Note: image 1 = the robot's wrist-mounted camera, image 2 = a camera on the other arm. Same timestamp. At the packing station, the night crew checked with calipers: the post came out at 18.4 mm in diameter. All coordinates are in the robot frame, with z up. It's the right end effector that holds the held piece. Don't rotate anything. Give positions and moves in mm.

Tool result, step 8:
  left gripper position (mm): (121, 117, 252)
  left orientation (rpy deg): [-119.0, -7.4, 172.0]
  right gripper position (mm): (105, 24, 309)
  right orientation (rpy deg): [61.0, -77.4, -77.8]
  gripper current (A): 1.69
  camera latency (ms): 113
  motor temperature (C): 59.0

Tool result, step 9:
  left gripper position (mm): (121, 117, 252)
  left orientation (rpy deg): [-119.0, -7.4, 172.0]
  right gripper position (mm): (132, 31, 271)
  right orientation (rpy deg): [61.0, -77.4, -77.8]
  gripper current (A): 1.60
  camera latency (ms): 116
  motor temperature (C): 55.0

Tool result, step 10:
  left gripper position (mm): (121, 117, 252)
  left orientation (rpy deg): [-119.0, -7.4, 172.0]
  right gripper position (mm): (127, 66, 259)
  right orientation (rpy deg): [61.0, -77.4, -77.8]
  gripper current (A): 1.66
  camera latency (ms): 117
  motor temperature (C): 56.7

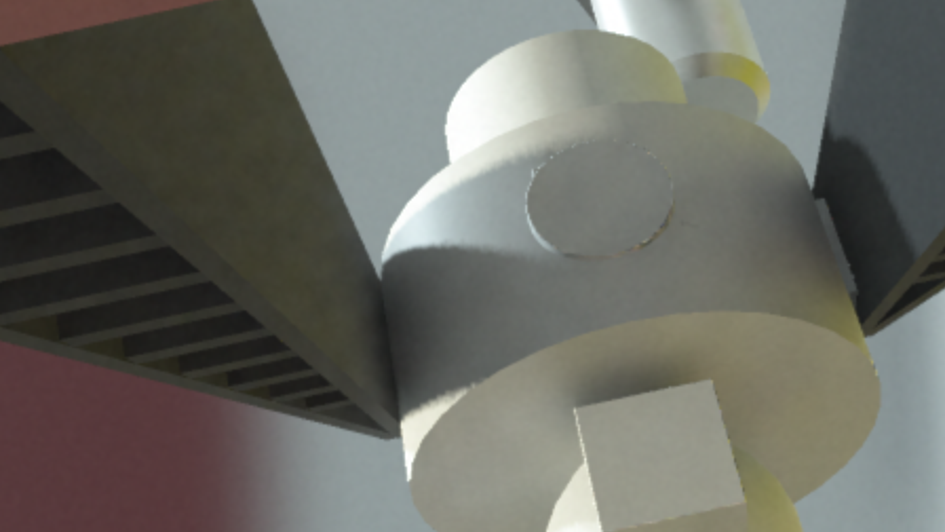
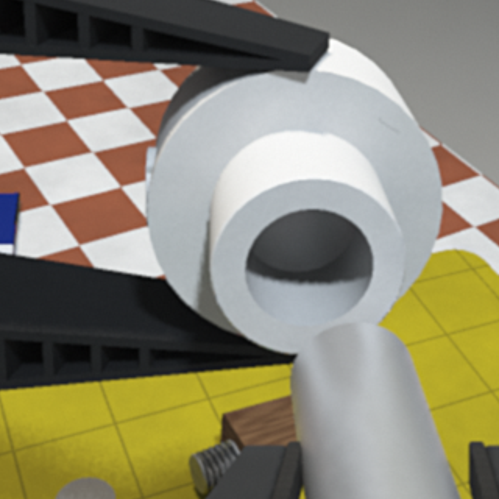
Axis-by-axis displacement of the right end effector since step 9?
(-5, 35, -12)
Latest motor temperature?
56.7 C
